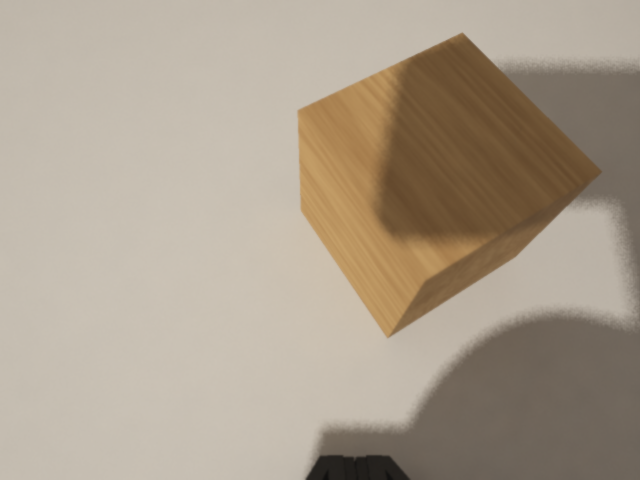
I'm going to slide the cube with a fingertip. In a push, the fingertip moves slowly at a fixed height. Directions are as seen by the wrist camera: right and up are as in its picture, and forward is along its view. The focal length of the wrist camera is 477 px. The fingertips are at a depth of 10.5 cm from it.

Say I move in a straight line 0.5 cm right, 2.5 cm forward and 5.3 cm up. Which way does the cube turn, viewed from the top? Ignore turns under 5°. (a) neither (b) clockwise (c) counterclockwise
b
